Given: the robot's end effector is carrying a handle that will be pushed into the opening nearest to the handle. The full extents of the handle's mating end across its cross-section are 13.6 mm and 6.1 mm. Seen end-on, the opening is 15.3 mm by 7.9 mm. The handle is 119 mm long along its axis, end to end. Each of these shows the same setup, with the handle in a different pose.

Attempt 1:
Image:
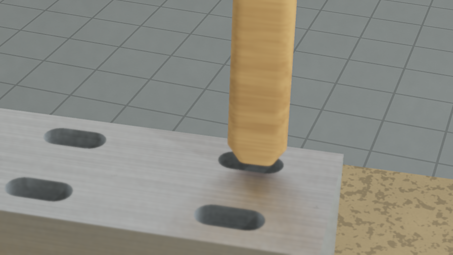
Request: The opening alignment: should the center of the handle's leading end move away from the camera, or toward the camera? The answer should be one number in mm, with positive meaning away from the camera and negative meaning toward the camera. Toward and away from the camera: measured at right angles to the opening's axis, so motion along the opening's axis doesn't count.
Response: 2.4

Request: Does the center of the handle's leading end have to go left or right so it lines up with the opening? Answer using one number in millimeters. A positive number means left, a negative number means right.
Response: 1.2

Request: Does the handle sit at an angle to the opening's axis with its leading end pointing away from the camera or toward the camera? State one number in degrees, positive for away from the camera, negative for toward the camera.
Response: -2
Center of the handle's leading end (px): (256, 160)
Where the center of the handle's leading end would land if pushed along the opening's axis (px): (255, 168)

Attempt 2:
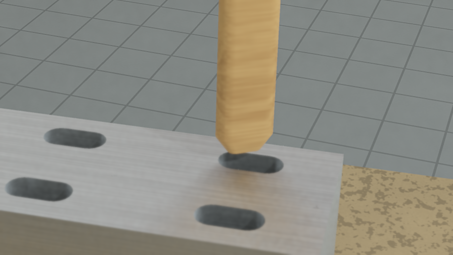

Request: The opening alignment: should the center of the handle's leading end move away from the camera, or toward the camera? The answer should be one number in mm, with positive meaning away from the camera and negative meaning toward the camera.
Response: -2.2

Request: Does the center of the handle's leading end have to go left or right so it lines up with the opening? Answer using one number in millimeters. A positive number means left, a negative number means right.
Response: -1.8

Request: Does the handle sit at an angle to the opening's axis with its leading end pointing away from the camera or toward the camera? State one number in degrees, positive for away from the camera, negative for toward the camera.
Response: 0
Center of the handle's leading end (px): (243, 148)
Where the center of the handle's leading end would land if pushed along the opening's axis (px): (243, 157)

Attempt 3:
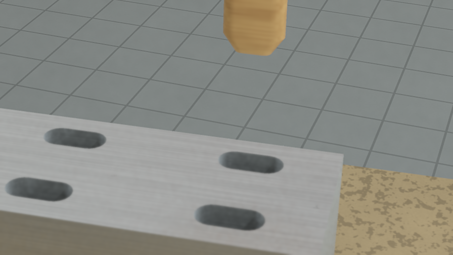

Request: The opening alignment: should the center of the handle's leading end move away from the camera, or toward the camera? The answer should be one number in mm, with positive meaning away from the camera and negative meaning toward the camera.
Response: 0.0

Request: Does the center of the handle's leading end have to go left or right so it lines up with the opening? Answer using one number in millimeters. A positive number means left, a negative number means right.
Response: -0.5

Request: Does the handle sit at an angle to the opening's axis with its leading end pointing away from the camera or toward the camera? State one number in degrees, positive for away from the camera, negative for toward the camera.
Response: 0
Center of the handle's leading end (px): (253, 50)
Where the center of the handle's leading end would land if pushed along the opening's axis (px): (248, 162)
